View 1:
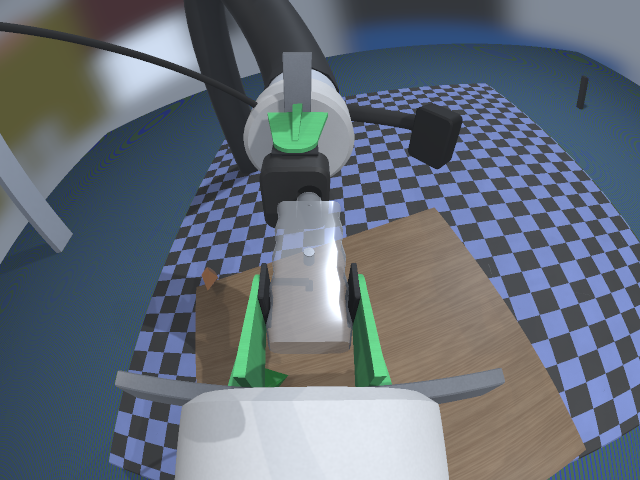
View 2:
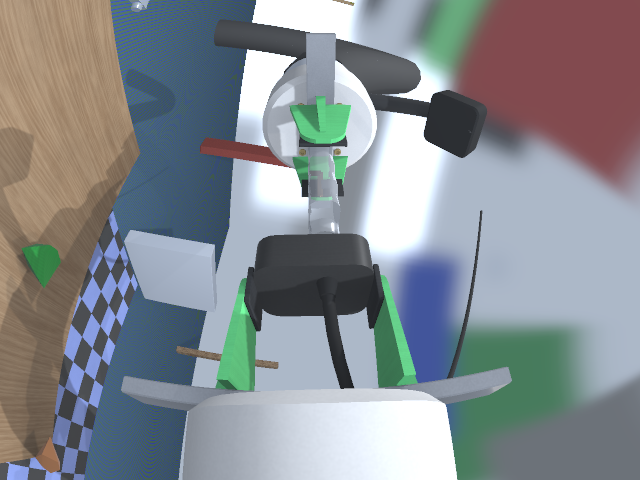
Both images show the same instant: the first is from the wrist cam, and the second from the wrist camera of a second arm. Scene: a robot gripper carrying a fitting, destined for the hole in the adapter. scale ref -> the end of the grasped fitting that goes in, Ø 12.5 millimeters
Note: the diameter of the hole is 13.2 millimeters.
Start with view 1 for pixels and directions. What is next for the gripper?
It's lined up and straight, so push it straight in.
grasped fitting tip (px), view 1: (308, 201)
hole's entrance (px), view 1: (309, 195)
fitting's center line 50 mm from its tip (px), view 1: (309, 285)
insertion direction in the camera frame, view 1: [-0.03, -0.74, 0.67]
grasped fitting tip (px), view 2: (324, 241)
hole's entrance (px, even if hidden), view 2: (325, 249)
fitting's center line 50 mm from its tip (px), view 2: (320, 170)
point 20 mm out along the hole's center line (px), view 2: (323, 214)
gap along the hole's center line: 4.3 mm
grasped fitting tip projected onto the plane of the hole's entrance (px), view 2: (325, 249)
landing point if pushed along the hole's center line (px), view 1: (308, 195)
